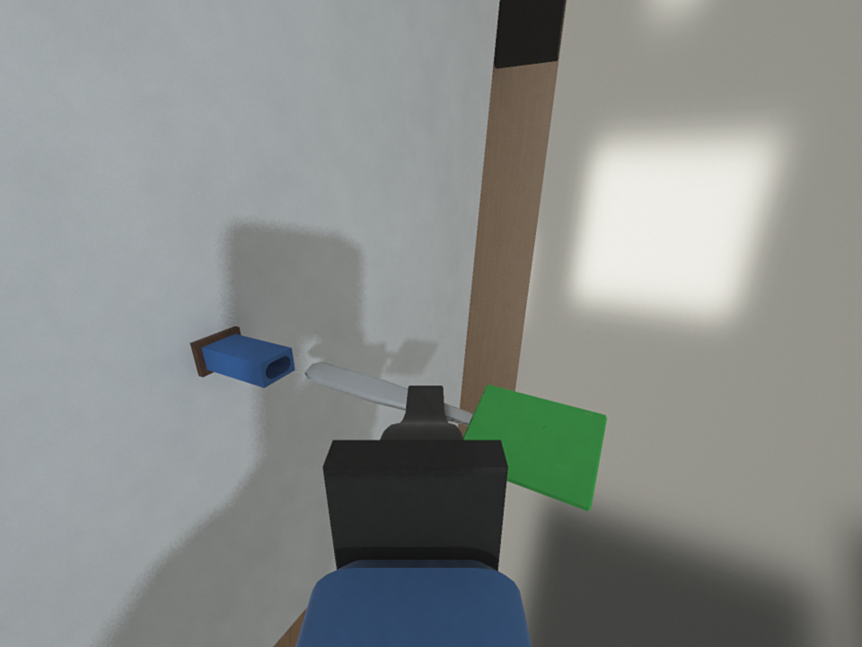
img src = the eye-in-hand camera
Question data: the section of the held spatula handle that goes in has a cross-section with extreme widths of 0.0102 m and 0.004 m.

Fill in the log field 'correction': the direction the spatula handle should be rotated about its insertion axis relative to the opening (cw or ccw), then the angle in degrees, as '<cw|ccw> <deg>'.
cw 23
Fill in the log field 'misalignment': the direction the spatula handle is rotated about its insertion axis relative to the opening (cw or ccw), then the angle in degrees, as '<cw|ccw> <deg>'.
ccw 23
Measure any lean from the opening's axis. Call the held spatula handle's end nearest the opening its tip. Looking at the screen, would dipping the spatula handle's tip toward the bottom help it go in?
Yes
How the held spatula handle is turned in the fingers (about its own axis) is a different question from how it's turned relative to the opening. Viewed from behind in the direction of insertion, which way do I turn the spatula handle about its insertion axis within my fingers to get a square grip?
Clockwise
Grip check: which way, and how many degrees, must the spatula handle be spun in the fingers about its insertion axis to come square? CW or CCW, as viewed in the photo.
CW 23°
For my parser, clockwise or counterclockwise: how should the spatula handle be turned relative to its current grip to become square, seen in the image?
clockwise
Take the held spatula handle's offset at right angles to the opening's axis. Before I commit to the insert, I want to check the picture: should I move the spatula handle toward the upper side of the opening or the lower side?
Move it toward the lower side in the picture.
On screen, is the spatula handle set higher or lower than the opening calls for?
higher
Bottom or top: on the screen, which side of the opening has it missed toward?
top
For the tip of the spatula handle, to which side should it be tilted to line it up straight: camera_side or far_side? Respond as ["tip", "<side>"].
["tip", "camera_side"]
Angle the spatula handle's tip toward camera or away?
toward
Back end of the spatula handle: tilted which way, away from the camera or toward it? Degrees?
Toward the camera, 2°
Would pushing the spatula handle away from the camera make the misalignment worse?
Yes
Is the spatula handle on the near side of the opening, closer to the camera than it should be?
No
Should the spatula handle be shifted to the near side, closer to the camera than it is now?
Yes
